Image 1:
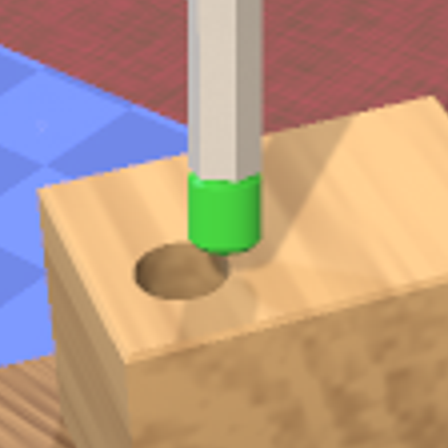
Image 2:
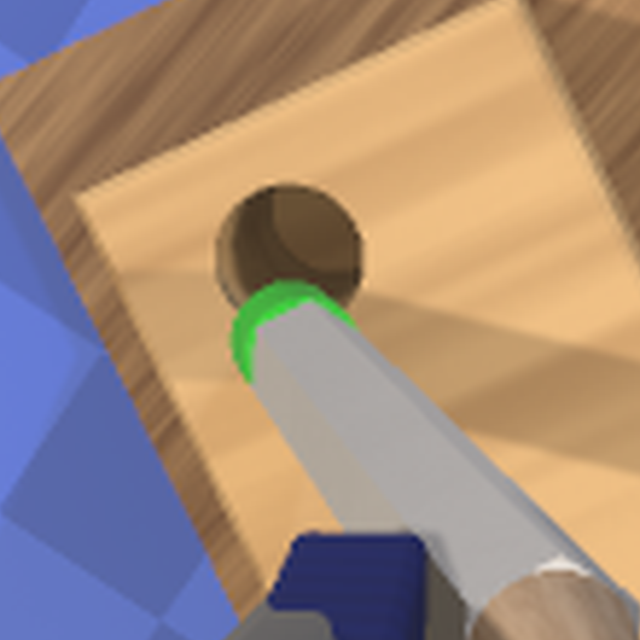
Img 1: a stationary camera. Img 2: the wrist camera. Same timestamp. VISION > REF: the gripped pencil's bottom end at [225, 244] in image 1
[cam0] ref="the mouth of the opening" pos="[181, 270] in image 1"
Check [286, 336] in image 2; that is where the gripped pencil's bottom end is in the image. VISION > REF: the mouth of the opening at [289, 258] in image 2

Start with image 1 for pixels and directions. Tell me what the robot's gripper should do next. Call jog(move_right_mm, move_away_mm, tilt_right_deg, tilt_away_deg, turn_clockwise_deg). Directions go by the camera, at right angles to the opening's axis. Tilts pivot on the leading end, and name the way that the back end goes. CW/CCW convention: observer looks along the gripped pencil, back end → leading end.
jog(-5.5, 0.6, -3, -16, 0)
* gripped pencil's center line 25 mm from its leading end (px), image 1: [224, 48]
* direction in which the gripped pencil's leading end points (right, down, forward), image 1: [0.01, 0.95, 0.32]
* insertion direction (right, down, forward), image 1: [0.05, 0.82, 0.56]
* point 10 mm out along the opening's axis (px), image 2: [272, 277]
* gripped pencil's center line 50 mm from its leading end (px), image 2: [422, 500]
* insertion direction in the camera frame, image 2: [0.05, -0.13, 0.99]
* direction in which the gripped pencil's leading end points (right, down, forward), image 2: [-0.23, -0.14, 0.96]
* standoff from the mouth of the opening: 4 mm
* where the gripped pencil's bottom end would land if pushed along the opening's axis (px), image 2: [292, 327]
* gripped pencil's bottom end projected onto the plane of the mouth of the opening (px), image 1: [226, 271]
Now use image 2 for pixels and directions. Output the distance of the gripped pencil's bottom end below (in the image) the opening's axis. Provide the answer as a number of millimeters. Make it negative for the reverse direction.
6
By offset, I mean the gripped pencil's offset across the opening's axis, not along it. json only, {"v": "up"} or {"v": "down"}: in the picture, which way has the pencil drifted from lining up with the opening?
{"v": "down"}
